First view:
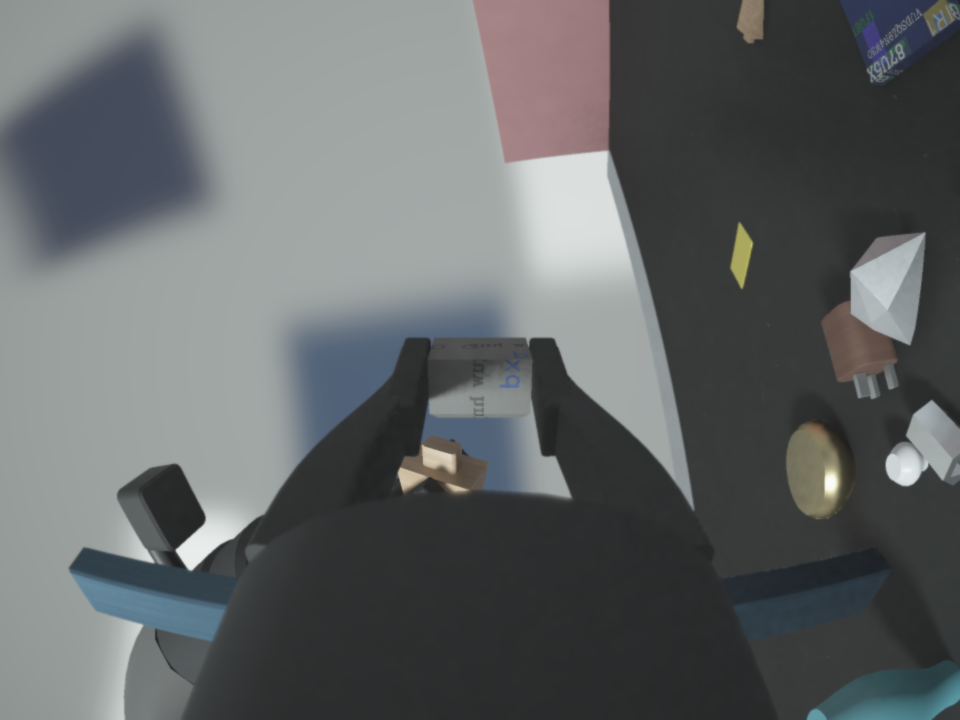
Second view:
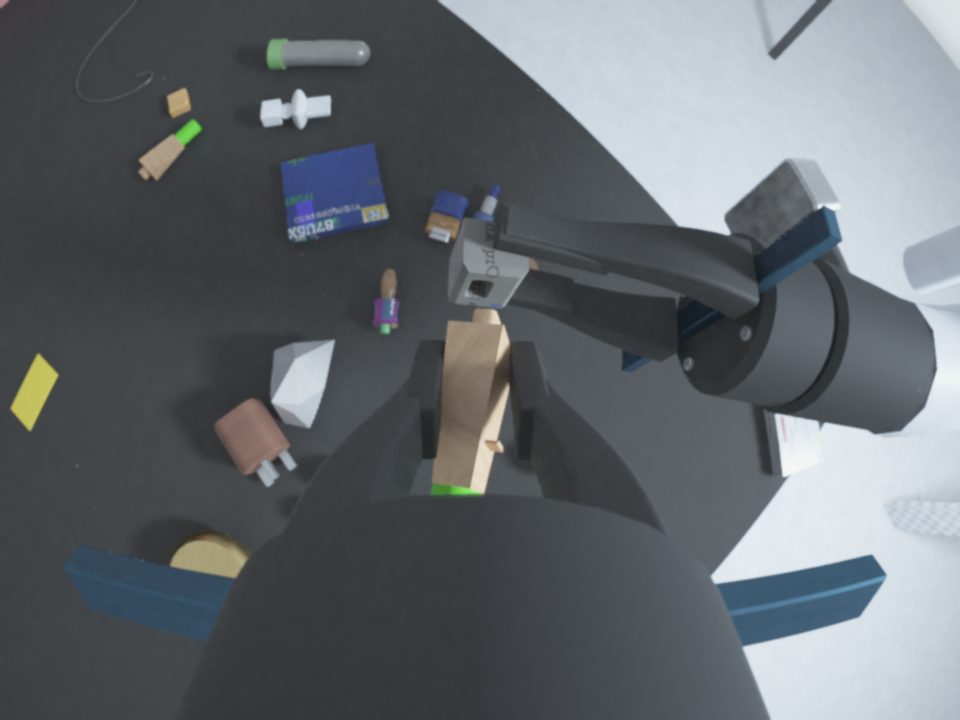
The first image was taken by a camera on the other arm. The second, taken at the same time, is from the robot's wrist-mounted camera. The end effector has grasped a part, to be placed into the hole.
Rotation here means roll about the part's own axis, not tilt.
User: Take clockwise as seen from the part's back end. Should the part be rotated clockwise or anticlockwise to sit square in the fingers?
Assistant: Clockwise

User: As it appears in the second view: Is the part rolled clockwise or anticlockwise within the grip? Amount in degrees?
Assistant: 11° anticlockwise

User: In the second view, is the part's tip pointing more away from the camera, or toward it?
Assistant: Away

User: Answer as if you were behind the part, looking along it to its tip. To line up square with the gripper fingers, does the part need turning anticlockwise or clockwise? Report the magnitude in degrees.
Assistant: 11° clockwise
